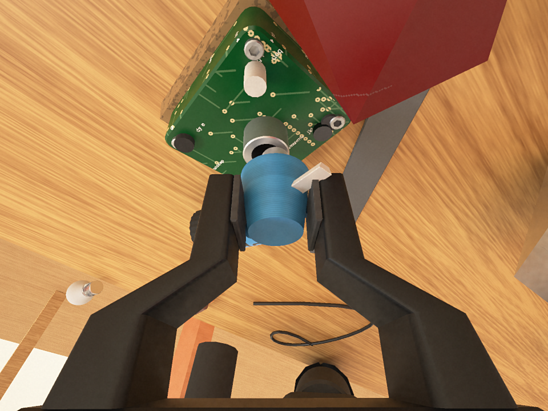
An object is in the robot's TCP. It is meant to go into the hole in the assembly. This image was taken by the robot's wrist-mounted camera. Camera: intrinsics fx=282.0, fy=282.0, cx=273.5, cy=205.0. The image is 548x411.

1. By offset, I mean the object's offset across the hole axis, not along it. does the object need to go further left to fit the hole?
yes
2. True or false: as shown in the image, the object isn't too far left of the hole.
True
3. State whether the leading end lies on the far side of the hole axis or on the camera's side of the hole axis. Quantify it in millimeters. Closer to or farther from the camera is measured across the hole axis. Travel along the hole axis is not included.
0.3 mm to the camera's side
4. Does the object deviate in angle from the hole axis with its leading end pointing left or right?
right
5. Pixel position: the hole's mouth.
(266, 155)
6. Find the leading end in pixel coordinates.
(275, 156)
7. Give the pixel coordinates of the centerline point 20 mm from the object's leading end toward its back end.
(275, 202)
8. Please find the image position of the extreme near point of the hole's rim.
(265, 143)
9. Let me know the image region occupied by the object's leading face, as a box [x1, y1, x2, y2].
[262, 147, 288, 166]
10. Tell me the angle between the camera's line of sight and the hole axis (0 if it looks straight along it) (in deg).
43.1
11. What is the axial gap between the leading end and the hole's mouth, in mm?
1.3
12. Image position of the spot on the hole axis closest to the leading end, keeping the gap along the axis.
(266, 157)
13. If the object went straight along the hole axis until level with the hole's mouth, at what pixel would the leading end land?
(275, 154)
